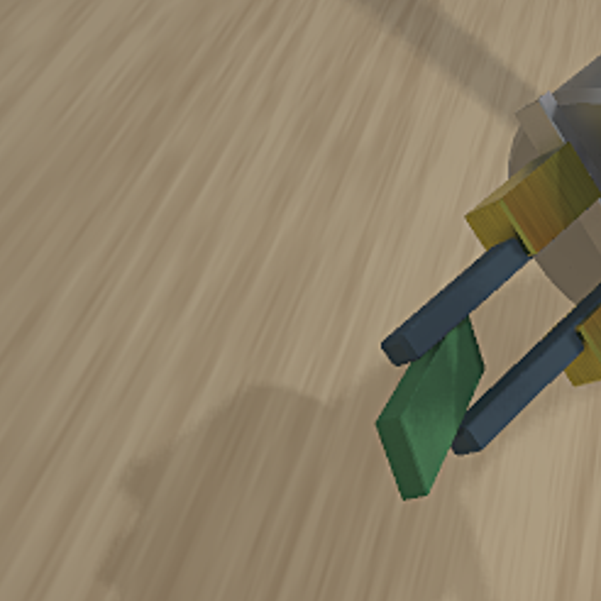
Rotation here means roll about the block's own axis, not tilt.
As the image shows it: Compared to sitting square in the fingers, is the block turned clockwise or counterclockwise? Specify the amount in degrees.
Clockwise, 16.4 deg
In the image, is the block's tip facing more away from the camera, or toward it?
Toward
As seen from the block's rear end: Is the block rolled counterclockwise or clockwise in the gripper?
Counterclockwise
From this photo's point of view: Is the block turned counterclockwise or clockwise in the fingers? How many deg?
Clockwise, 16.4 deg
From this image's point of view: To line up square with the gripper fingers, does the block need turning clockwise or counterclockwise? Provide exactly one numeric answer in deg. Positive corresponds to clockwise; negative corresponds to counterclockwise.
-16.4
